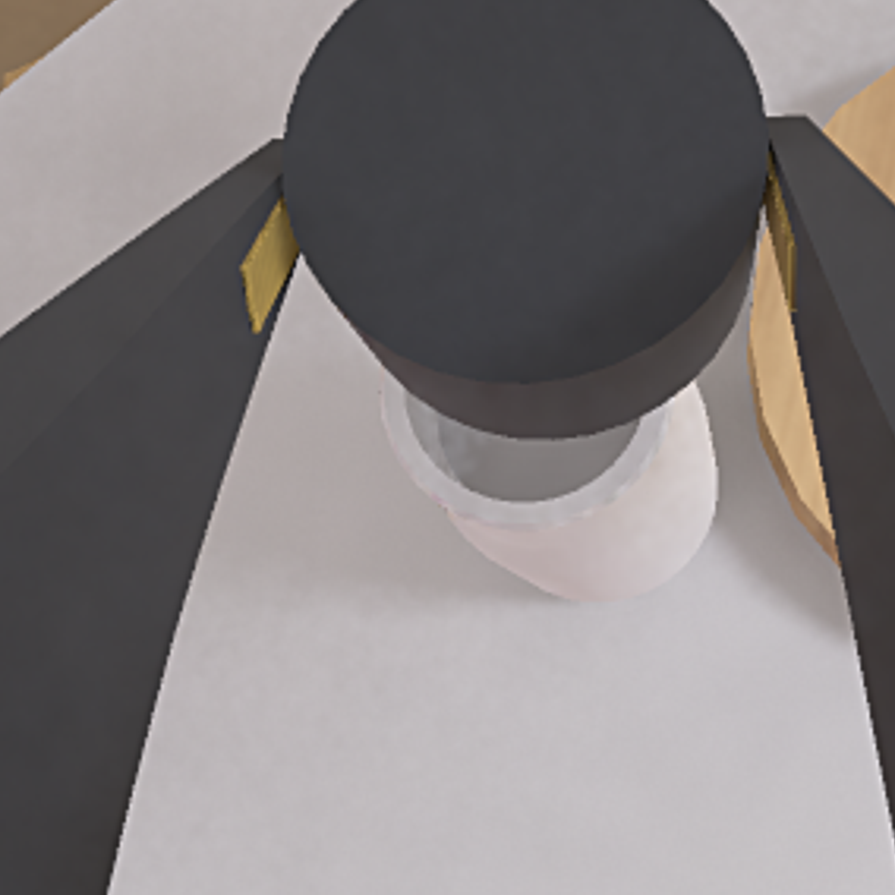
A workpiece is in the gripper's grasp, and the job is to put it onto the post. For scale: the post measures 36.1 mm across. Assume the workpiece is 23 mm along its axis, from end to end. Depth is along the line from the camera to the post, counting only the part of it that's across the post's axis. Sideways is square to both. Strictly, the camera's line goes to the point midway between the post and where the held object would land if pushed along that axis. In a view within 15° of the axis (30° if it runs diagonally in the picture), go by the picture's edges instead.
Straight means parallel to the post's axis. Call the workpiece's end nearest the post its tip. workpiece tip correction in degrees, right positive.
3
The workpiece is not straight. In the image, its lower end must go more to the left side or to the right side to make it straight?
right
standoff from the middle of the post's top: 35.6 mm
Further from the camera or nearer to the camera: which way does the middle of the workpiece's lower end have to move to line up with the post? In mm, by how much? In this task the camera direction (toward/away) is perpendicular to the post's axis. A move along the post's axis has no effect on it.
nearer, 1.4 mm
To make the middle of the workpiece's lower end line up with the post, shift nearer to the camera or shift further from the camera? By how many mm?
nearer, 1.4 mm
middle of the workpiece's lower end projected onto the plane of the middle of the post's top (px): (588, 332)
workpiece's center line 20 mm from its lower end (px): (524, 155)
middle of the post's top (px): (524, 379)
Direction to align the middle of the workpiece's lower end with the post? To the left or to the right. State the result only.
left
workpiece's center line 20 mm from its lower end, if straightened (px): (512, 156)
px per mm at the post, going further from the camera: 8.1
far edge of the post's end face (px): (460, 260)
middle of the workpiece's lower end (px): (545, 235)
